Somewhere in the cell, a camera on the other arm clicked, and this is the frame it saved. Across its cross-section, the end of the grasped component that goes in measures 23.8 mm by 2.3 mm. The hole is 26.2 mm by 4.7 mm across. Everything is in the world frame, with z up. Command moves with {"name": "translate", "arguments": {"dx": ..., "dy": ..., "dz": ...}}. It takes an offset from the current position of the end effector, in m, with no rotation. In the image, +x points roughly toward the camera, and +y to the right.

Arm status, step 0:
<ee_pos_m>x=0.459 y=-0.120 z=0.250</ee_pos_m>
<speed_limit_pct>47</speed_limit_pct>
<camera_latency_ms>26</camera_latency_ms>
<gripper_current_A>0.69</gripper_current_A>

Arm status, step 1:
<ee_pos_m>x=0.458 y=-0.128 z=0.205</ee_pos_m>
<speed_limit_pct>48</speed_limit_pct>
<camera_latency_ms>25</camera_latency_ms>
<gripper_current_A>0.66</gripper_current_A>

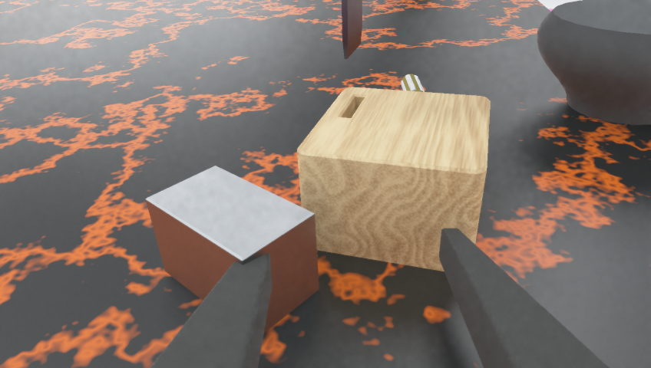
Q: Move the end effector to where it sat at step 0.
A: {"name": "translate", "arguments": {"dx": 0.001, "dy": 0.008, "dz": 0.045}}

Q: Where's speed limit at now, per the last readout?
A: 48%

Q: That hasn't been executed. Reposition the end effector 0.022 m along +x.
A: {"name": "translate", "arguments": {"dx": 0.022, "dy": 0.000, "dz": 0.000}}

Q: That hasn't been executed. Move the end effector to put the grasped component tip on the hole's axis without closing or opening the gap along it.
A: {"name": "translate", "arguments": {"dx": 0.000, "dy": 0.000, "dz": 0.000}}
